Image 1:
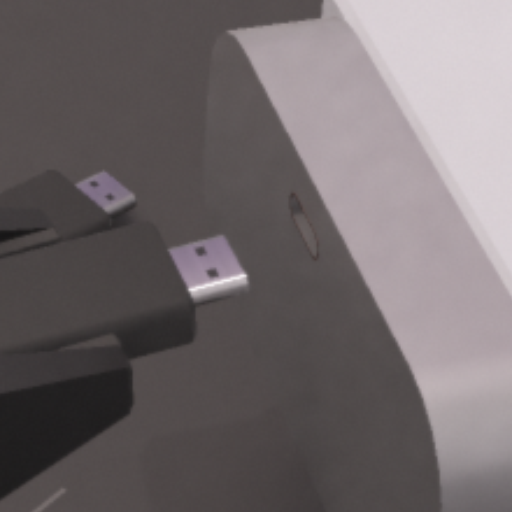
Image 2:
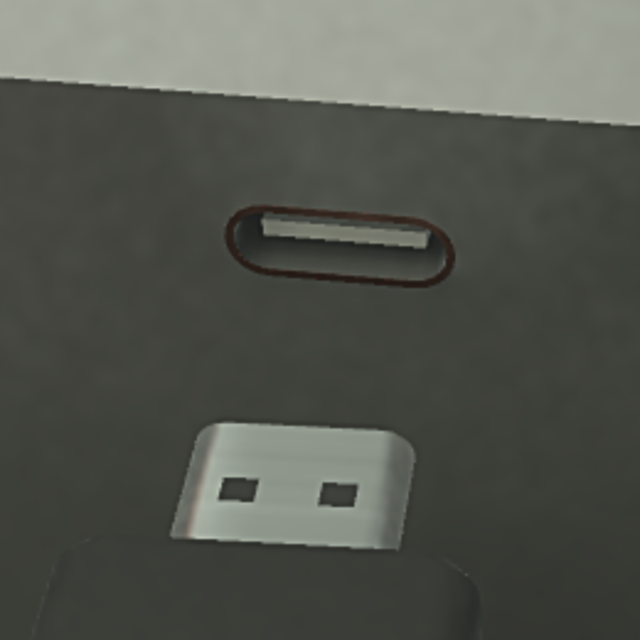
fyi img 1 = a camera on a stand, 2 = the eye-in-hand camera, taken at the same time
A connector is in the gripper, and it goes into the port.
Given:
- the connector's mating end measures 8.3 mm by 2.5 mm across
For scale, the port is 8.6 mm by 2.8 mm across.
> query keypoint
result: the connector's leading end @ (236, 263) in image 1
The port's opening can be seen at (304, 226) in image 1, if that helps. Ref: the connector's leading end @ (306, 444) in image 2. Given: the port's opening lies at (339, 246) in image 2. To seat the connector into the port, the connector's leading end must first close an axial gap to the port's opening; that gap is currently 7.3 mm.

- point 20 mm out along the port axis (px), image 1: (120, 254)
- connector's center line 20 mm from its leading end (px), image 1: (55, 311)
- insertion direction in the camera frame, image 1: [0.97, -0.14, 0.21]
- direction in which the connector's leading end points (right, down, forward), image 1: [0.95, -0.24, 0.19]
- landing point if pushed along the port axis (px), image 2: (348, 316)
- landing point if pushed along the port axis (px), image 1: (302, 252)
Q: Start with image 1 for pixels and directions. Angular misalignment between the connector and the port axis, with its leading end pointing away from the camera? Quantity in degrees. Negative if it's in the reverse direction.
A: -1
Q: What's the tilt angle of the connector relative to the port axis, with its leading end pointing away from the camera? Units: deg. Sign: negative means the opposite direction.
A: -1
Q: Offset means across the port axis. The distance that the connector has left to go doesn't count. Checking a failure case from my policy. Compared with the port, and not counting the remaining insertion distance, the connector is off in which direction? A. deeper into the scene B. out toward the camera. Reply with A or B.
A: A
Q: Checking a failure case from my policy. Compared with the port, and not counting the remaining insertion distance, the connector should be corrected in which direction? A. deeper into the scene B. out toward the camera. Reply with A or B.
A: B
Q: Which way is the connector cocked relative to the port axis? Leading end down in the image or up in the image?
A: up
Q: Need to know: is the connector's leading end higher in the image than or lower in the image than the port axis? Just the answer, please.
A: lower
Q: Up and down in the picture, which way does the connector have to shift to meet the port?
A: Up
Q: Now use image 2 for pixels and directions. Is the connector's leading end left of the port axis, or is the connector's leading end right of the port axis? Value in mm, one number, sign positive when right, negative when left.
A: 1.2
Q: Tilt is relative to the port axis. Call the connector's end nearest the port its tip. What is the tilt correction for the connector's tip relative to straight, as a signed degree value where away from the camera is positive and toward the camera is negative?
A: +4°
